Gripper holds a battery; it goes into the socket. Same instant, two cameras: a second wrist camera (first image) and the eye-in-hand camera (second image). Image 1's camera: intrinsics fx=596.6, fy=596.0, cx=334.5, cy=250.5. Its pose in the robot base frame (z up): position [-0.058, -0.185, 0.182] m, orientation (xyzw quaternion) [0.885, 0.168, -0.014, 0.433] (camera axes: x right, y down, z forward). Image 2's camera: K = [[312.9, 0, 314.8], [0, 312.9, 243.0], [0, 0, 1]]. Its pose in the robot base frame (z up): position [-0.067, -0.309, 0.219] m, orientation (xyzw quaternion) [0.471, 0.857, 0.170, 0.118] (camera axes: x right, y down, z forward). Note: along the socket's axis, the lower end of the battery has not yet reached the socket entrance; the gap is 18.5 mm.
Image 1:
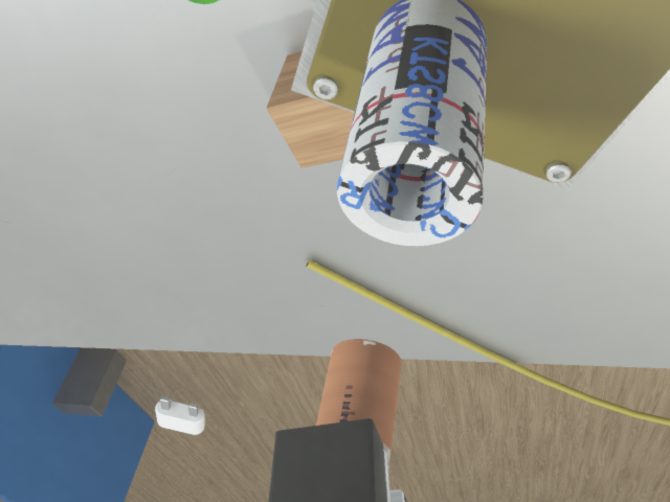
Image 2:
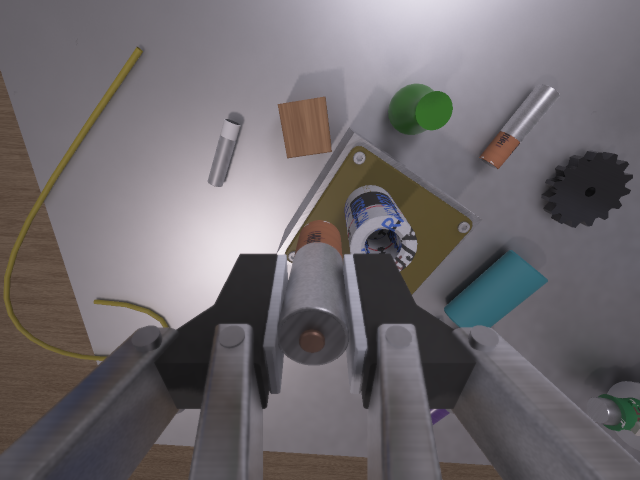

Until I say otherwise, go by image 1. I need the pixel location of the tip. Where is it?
(366, 356)
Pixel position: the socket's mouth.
(408, 200)
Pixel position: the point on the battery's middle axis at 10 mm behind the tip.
(359, 401)
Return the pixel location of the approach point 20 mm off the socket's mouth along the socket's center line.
(396, 285)
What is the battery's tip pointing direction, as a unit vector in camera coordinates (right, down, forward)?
[0.18, -0.76, 0.62]
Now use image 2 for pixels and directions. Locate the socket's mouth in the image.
(383, 247)
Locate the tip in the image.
(319, 239)
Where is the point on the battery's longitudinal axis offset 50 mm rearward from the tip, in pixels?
(312, 339)
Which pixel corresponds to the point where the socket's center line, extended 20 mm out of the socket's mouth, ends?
(392, 271)
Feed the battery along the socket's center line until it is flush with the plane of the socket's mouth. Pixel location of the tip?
(321, 221)
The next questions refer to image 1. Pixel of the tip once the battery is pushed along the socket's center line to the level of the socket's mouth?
(378, 283)
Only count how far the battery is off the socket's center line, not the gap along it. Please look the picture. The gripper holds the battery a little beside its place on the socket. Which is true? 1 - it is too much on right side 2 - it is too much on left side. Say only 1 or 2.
2
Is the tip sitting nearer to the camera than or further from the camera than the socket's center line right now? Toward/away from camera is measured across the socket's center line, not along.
Further
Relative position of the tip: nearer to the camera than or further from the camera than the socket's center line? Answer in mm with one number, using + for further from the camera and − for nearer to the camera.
27.4
